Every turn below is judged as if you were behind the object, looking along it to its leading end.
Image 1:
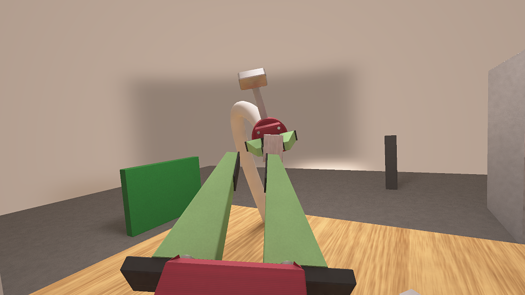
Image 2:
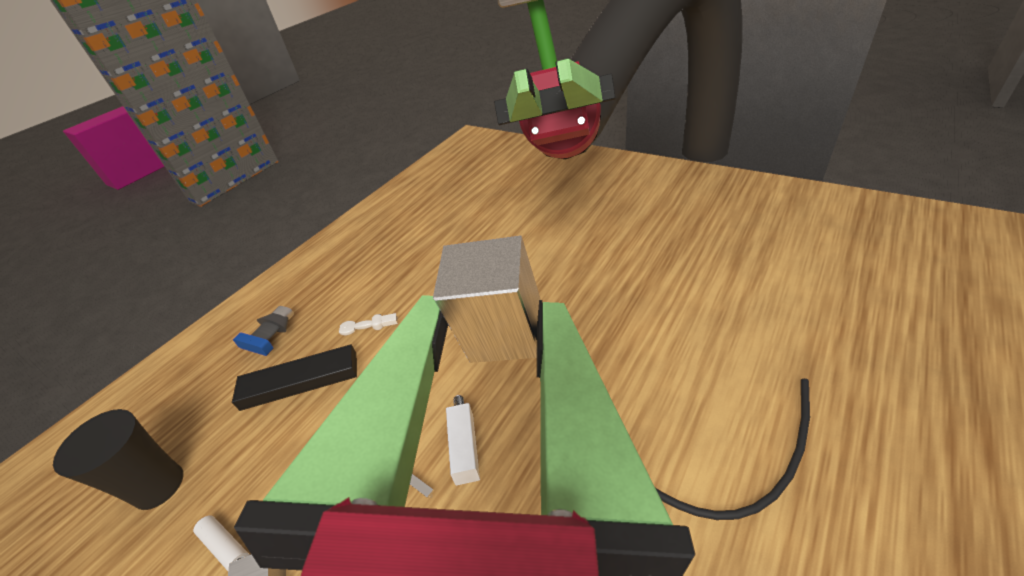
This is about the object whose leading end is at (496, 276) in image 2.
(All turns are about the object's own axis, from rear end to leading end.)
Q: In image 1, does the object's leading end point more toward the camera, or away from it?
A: Toward

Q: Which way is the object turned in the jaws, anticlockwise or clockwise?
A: Anticlockwise
